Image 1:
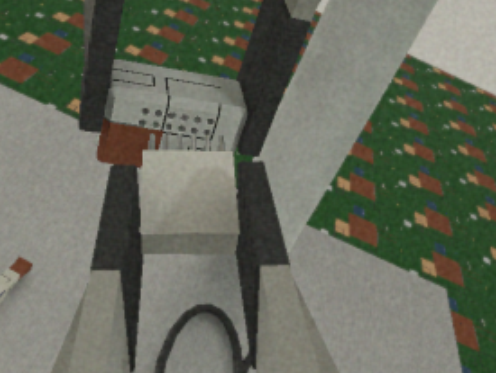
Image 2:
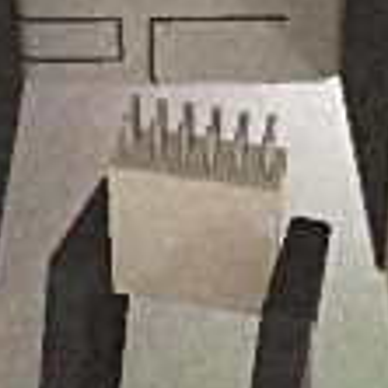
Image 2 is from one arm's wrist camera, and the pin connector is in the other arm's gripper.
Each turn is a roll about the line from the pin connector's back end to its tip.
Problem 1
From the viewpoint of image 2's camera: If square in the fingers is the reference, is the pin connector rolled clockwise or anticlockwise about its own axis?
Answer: Anticlockwise
